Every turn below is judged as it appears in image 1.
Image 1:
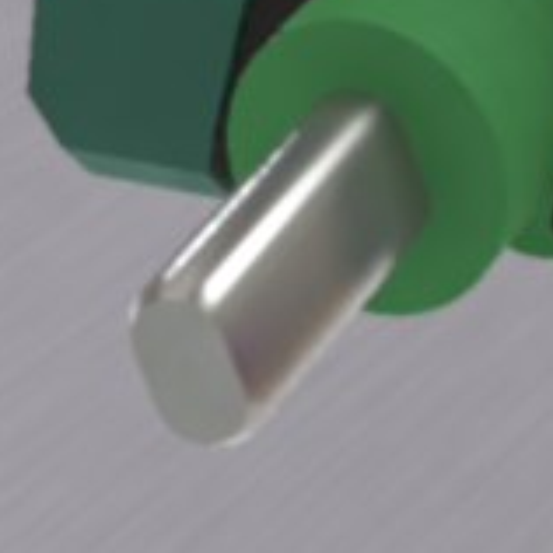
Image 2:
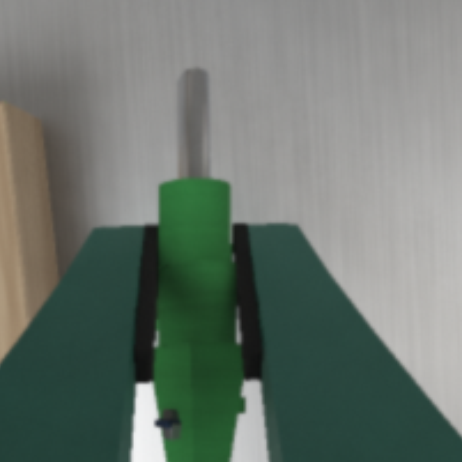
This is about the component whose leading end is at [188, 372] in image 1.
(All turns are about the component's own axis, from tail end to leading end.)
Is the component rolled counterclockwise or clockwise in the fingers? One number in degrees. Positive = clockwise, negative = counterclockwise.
-25

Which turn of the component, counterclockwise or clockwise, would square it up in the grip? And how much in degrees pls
Clockwise, 25 degrees
